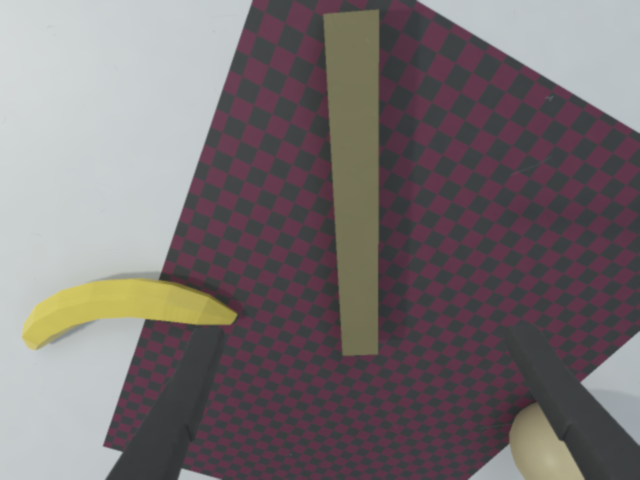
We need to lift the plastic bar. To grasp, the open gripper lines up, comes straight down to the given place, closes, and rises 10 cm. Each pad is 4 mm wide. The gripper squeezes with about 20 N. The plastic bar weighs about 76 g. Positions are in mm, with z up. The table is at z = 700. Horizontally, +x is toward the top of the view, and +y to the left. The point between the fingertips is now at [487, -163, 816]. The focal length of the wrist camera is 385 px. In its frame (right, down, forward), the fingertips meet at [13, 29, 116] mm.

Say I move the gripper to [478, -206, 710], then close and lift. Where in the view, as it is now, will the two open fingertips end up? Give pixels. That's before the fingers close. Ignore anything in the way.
[347, 216] and [499, 213]

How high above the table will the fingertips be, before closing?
10 mm

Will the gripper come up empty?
Yes.

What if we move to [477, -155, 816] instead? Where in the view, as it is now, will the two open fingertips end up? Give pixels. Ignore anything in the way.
[204, 360] and [471, 359]
